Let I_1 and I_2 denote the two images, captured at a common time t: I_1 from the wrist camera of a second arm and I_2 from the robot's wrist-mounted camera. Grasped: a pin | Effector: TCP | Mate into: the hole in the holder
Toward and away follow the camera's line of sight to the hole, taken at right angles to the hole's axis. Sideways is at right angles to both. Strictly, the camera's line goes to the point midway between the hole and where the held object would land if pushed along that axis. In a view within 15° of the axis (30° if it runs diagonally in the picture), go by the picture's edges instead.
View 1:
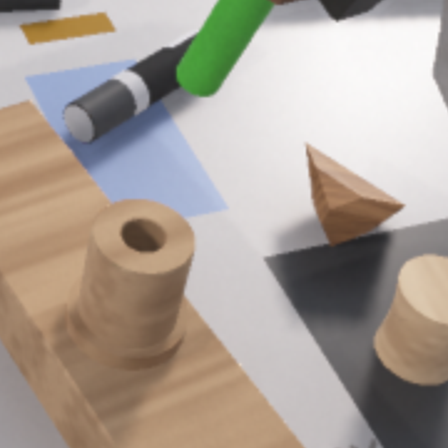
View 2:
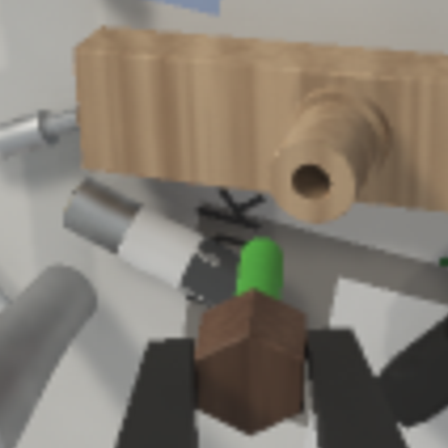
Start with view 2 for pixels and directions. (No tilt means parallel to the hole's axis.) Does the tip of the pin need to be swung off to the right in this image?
Yes.

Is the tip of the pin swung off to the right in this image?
No.

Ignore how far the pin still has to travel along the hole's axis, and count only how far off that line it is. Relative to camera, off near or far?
Near

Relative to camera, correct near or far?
Far

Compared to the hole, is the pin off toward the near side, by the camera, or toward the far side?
Toward the near side, 3.2 mm.

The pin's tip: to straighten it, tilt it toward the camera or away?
Toward, by 11°.

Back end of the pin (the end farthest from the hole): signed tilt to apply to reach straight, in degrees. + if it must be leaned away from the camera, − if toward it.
11°

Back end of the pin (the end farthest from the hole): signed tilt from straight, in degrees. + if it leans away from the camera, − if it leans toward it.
-11°
